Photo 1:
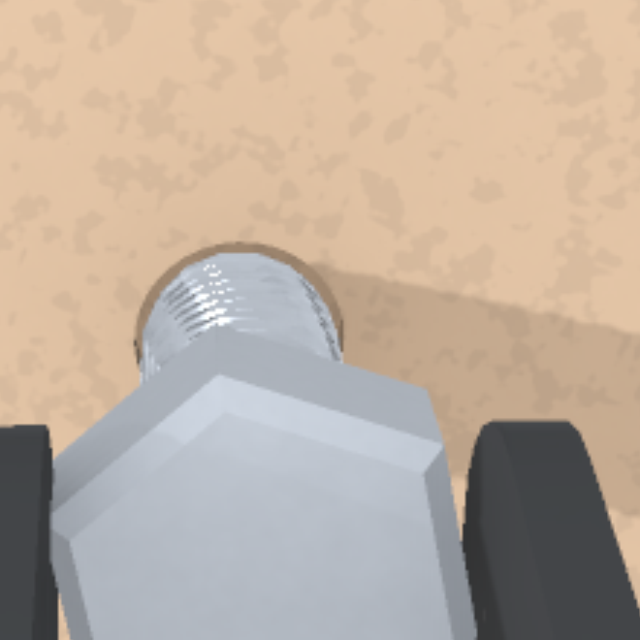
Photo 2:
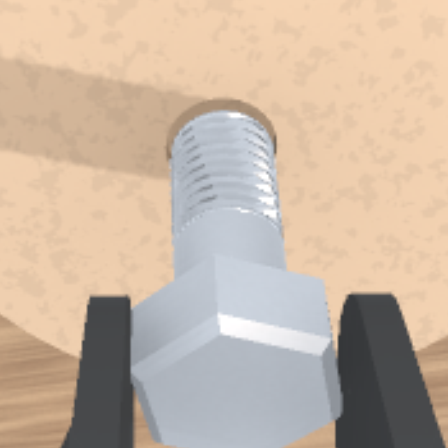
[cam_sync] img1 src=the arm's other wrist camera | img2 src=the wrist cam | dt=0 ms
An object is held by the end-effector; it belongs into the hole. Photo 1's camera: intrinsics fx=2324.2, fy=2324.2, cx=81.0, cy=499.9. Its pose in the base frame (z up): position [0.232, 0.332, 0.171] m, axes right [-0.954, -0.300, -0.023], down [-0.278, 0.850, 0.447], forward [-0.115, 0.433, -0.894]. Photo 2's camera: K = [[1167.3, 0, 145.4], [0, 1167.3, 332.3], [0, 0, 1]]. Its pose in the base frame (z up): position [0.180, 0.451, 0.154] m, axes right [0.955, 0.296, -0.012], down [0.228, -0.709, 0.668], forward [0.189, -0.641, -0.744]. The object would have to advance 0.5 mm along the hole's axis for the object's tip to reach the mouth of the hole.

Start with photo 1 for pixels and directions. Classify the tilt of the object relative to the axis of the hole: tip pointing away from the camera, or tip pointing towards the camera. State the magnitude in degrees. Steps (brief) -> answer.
Tip at [238, 343]
30 mm back along its center line: [257, 533]
If it were straight, that would be at [261, 576]
The difference has a component of 42.6 px towards the camera
At about 17.88 px/mm, that's 42.6 / 17.88 = 2.4 mm
Its rear end leans asin(2.4 / 30) = 5° that way, so its tip points away from the camera
=> 5 deg away
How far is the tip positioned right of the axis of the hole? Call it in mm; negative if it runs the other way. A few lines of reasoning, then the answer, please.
Tip at [238, 343], hole at [239, 340]
Gap along the axis ≈ 0.5 mm
Pushed straight in, it lands at [238, 339]
Its miss has a component of 0.5 px left
Scale that way ≈ 16.35 px/mm
Offset = 0.5 / 16.35 = 0.0 mm
=> 0.0
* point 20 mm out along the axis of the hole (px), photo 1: [253, 484]
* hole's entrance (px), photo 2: [221, 147]
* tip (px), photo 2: [221, 150]
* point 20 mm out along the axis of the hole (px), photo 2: [228, 254]
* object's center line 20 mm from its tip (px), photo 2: [229, 269]
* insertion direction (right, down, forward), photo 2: [0.01, -0.67, 0.74]
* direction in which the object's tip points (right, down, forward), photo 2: [0.00, -0.72, 0.69]
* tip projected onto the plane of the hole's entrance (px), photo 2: [221, 147]
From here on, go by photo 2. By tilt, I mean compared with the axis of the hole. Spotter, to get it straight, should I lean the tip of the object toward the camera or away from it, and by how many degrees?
Away from the camera, 5°
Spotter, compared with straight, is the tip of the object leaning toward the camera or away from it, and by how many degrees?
Toward the camera, 5°
